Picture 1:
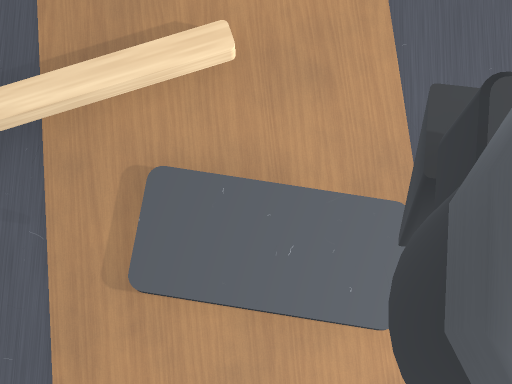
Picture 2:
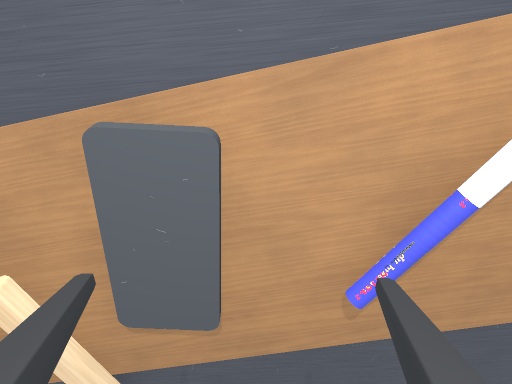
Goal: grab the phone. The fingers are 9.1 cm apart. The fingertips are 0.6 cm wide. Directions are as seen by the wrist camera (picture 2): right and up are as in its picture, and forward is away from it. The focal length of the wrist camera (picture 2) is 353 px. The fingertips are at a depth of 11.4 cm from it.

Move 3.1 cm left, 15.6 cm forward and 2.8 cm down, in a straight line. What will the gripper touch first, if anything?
The phone

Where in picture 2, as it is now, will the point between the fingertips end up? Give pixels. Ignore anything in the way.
[206, 266]

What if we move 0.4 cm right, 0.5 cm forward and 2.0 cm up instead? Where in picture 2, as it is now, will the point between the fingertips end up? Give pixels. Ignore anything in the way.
[248, 217]

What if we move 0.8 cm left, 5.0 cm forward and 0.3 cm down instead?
[224, 259]

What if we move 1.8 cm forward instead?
[238, 269]
